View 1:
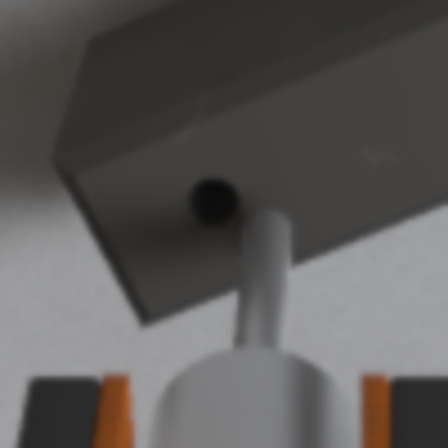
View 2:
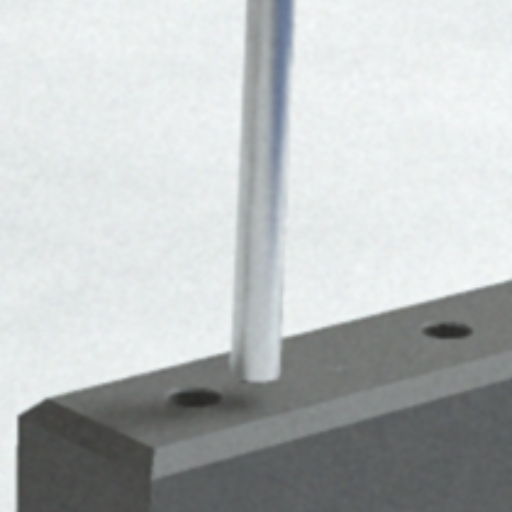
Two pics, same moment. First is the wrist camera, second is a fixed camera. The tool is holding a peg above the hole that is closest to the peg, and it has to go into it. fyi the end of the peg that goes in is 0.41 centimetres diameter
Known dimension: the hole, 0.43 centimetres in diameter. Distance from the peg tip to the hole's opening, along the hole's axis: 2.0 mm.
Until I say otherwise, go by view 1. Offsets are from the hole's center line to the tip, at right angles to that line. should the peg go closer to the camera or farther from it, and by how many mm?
closer to the camera, 1.0 mm
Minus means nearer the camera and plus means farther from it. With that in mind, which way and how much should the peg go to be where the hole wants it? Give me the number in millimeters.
-1.0 mm
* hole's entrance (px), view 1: (213, 202)
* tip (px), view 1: (267, 230)
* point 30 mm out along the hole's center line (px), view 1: (188, 363)
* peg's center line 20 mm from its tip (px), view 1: (260, 334)
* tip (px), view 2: (254, 376)
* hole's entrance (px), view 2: (193, 397)
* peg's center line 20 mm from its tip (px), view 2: (265, 138)
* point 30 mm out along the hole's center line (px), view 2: (203, 38)
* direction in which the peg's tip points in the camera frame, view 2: [-0.06, 0.97, 0.25]
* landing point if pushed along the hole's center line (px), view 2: (253, 399)
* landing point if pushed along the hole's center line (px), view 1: (268, 220)
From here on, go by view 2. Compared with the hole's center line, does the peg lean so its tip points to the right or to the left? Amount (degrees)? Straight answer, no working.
left, 1°
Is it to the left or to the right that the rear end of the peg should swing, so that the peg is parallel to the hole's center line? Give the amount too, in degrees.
left, 1°
